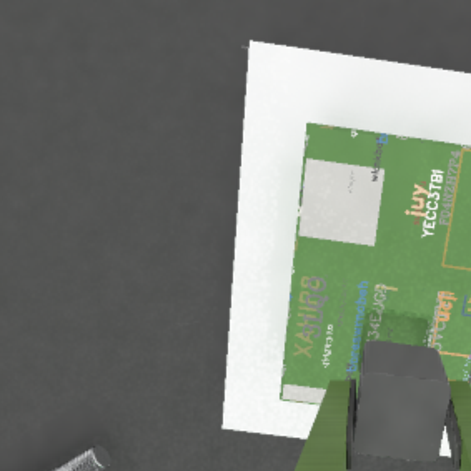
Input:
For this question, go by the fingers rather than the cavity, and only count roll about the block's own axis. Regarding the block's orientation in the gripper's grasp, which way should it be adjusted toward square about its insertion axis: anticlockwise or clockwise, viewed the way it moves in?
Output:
Anticlockwise
